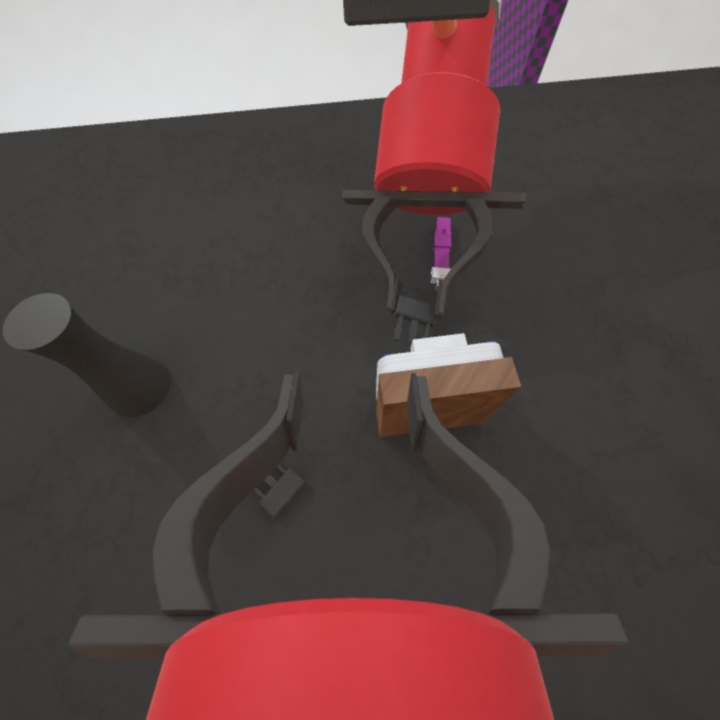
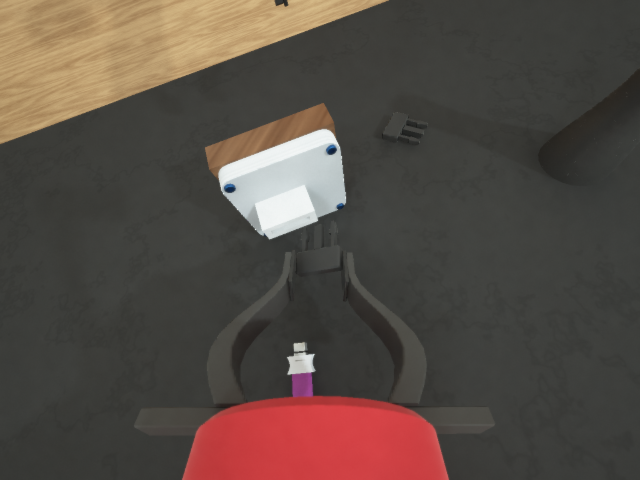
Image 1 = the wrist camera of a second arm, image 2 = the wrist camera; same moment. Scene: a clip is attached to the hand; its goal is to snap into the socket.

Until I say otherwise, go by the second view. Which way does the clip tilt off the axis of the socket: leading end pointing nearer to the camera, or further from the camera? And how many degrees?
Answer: 4° further
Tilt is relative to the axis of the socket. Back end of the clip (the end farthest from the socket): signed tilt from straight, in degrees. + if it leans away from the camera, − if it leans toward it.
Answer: -4°
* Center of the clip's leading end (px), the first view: (410, 344)
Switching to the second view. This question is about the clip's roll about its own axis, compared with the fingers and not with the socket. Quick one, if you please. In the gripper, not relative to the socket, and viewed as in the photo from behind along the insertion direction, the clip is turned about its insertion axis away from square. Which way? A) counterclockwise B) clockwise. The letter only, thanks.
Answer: A
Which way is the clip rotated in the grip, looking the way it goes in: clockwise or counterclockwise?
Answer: counterclockwise
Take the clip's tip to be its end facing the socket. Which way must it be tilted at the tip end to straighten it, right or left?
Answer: left
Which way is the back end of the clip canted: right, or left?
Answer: It's canted left.
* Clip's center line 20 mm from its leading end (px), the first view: (414, 317)
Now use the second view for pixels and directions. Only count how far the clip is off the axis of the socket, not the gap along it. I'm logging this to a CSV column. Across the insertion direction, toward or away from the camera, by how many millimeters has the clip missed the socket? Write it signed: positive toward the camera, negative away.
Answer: -6
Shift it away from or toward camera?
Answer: Toward
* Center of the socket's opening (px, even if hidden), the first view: (436, 341)
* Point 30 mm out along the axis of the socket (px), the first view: (427, 302)
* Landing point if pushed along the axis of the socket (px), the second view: (317, 221)
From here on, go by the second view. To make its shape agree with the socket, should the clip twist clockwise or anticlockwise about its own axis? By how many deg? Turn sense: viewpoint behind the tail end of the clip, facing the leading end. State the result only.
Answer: 15° clockwise
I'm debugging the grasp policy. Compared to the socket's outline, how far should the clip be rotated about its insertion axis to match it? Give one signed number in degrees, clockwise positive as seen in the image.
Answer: 15°
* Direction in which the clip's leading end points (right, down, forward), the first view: [-0.19, 0.92, -0.33]
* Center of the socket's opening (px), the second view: (291, 225)
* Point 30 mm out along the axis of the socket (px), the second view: (305, 268)
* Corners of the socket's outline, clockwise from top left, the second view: (270, 231), (309, 216), (311, 220), (273, 234)
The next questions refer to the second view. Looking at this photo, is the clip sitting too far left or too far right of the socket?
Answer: It's sitting too far right.
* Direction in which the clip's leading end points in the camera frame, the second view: [0.00, -0.88, 0.47]
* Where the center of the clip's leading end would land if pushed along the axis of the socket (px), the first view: (411, 348)
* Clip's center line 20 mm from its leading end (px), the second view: (319, 254)
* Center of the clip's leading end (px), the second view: (319, 225)
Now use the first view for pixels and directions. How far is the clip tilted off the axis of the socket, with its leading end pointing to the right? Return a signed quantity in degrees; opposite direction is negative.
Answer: -19
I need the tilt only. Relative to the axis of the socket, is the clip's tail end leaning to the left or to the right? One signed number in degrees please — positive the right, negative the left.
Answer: 19
